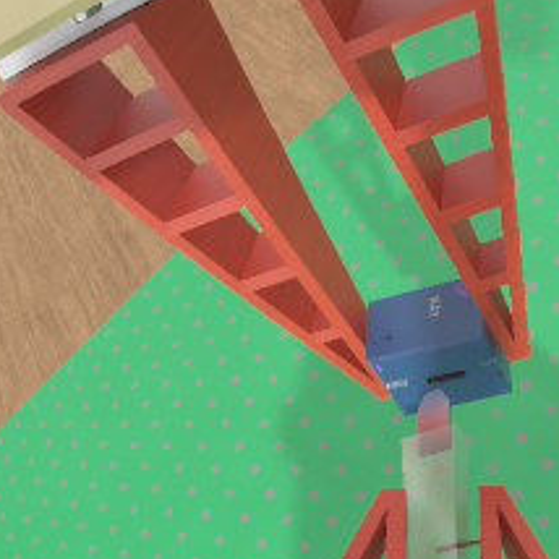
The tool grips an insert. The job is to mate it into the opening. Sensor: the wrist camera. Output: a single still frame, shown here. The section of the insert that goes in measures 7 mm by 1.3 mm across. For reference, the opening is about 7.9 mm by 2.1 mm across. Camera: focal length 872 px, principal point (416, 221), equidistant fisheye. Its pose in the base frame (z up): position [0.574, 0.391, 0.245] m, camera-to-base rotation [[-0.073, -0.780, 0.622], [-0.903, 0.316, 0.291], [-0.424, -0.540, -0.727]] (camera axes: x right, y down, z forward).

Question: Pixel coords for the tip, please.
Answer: (433, 392)
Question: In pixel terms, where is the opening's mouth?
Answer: (446, 377)
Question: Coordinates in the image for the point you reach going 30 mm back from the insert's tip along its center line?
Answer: (436, 527)
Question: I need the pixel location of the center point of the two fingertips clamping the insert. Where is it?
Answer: (442, 499)
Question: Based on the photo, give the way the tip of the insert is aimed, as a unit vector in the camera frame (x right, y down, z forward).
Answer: [-0.01, -0.68, 0.73]
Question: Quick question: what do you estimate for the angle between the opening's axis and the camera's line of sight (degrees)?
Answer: 53.5 degrees
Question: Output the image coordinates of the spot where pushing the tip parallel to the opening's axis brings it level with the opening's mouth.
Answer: (433, 377)
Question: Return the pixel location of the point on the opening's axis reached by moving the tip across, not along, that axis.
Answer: (446, 392)
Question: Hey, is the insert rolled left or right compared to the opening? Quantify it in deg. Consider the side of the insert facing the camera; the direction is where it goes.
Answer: Can't tell exactly from this view: somewhere between 31.0 degrees left and 1.0 degrees left. A closer look or another angle would help.
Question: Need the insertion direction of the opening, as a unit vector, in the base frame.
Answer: [0.99, 0.00, -0.16]
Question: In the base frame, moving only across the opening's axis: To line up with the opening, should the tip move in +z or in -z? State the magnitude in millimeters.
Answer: -z, 1 mm
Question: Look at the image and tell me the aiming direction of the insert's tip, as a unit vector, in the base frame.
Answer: [0.99, 0.00, -0.16]
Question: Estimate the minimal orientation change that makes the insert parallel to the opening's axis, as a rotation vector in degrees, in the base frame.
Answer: [0, 0, 0]
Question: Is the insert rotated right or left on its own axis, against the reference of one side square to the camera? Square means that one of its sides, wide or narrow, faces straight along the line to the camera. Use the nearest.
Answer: left
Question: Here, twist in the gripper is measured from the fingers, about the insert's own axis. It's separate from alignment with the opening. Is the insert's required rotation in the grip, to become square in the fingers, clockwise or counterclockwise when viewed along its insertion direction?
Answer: Clockwise
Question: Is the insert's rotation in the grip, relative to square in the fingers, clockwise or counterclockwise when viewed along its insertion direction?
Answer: Counterclockwise
